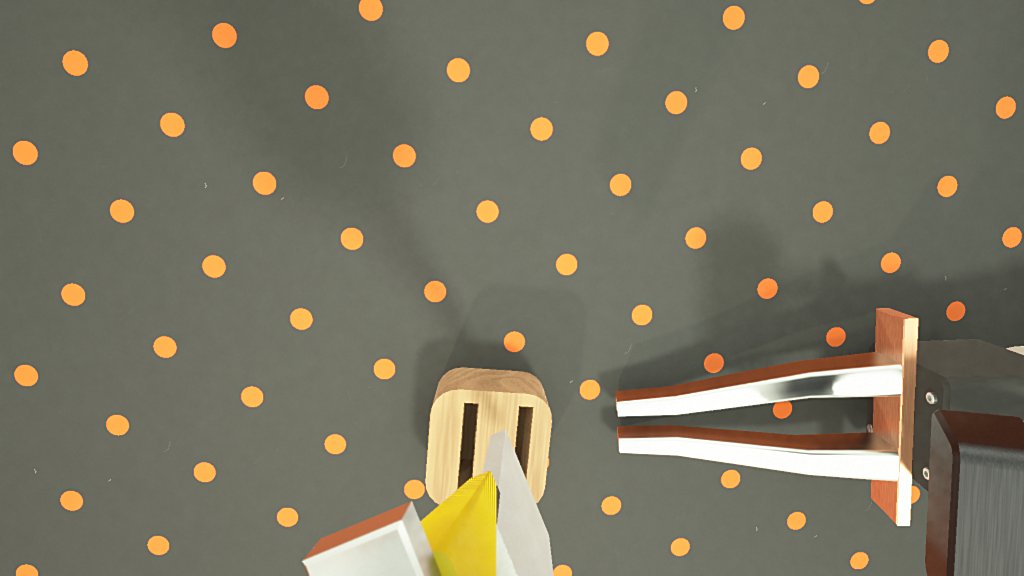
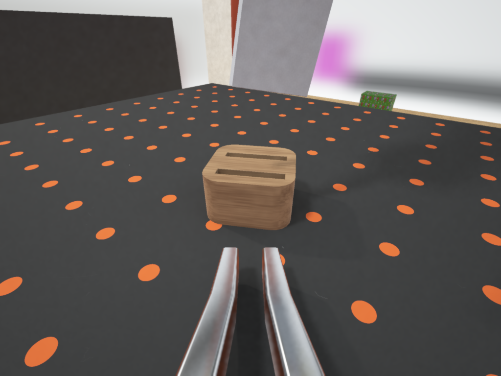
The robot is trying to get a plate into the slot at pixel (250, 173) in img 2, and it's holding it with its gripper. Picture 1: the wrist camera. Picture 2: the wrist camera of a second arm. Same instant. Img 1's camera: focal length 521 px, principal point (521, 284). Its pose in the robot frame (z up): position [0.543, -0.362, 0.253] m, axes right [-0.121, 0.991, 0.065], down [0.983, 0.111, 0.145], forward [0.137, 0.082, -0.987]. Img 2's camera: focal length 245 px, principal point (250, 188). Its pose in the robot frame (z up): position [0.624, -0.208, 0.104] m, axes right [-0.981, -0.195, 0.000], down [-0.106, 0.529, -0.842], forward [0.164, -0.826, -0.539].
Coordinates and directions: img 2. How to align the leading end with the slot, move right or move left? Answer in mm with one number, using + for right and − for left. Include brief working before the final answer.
Leading end at (269, 91), slot at (250, 173)
Gap along the axis ≈ 46.2 mm
Pushed straight in, it lands at (266, 171)
Its miss has a component of 16.1 px right
Scale that way ≈ 1.65 px/mm
Offset = 16.1 / 1.65 = 9.8 mm
So: -9.8
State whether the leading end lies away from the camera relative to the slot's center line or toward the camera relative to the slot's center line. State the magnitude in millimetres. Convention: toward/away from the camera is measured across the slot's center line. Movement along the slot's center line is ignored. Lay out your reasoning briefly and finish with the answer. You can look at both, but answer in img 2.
Img 2: leading end at (269, 91), slot at (250, 173)
Img 1: leading end at (519, 485), slot at (522, 450)
Let g be the gap along the axis, d the offset away from img 2's camera, and s the offset to the right in img 2
s ≈ 9.8 mm
In img 2 it looks 41.8 mm out along the axis: 0.87 g + 0.49 d - 0.02 s = 41.8
In img 1 it looks -2.5 mm across the axis (right is positive): -1.0 d + 0.1 s = -2.5
Solving: g = 46.3 mm, d = 3.5 mm
So: Away, 3.5 mm
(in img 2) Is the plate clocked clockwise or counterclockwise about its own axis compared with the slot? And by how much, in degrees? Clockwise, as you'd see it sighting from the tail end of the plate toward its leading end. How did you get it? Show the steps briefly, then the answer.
Across its leading end, its midline runs from (230, 85) to (304, 95)
Matched to the slot, that would run from (230, 83) to (309, 99)
So it's rolled about 27° counterclockwise
So: Counterclockwise, 27 degrees
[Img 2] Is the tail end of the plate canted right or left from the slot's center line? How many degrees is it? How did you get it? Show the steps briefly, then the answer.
Leading end at (269, 91)
30 mm back along its center line: (283, 20)
If it were straight, that would be at (272, 19)
The difference has a component of 11.3 px right
At about 2.25 px/mm, that's 11.3 / 2.25 = 5.0 mm
Its tail end leans asin(5.0 / 30) = 10° that way, so its leading end points left
So: Right, 10 degrees
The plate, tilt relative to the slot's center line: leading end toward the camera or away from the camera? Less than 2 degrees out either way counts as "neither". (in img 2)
Toward
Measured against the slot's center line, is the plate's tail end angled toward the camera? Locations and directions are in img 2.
No
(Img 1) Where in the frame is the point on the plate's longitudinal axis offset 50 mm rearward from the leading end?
(519, 554)
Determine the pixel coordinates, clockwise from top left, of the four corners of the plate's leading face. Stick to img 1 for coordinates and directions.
(490, 435), (505, 428), (549, 535), (534, 541)
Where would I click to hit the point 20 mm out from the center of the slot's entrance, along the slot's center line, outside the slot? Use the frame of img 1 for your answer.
(525, 473)
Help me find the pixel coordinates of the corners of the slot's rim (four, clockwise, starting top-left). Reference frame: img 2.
(217, 168), (285, 173), (284, 179), (215, 173)
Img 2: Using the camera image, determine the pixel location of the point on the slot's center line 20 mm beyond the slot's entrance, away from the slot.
(250, 142)
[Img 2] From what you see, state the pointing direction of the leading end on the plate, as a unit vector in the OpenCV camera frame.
[-0.17, 0.86, 0.49]
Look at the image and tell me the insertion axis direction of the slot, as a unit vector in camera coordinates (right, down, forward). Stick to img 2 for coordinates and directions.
[0.00, 0.84, 0.54]
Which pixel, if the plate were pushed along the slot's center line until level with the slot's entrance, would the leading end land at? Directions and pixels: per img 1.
(513, 430)
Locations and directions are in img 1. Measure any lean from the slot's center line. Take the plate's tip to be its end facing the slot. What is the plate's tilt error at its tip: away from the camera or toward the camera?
The tip is off by 10° away from the camera.
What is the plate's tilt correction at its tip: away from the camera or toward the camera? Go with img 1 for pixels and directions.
The tip needs 10° toward the camera.
